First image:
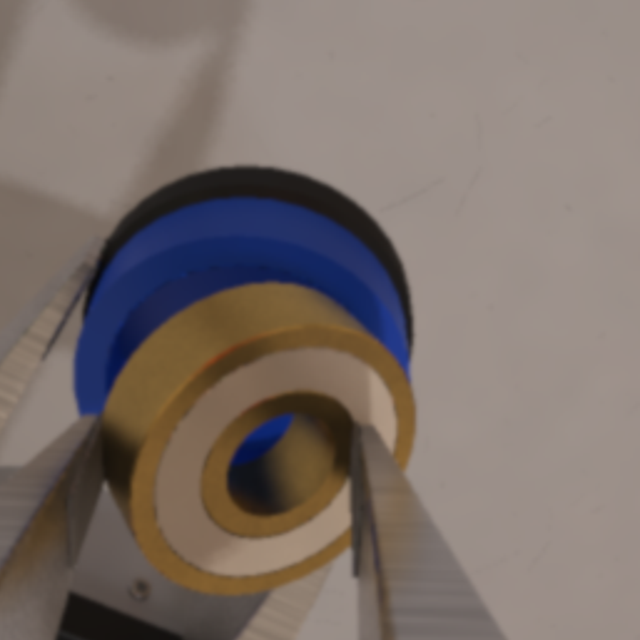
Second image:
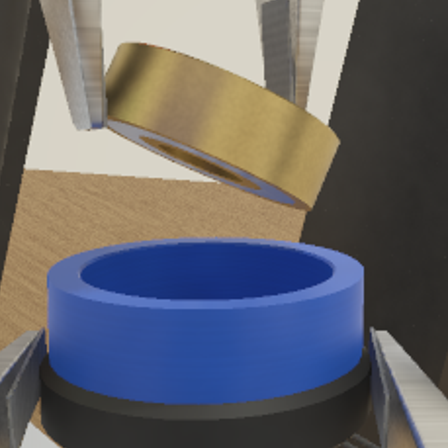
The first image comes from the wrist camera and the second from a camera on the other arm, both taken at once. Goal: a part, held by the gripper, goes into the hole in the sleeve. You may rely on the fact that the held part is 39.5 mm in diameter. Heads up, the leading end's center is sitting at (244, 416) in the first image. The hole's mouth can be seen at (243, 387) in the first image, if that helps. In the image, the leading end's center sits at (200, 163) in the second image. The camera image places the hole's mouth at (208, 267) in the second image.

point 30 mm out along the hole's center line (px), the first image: (227, 517)
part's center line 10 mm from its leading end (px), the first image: (274, 456)
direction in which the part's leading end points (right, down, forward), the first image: [-0.48, -0.39, 0.78]
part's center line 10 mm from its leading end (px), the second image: (224, 108)
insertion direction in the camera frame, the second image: [-0.01, 0.99, 0.13]
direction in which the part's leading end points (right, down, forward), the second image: [-0.38, 0.92, -0.12]
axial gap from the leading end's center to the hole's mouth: 16.1 mm
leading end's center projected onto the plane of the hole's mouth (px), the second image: (200, 259)
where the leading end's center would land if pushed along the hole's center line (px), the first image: (251, 354)
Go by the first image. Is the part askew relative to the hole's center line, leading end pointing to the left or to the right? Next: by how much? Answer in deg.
26° left
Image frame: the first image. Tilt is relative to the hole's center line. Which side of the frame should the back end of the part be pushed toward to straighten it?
Left
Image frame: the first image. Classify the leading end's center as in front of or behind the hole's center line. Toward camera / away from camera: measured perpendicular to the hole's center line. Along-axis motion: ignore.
in front
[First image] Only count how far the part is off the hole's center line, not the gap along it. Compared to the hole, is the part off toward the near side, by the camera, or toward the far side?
Toward the near side, 5.8 mm.
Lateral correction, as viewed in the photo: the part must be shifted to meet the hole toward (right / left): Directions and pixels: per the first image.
Left
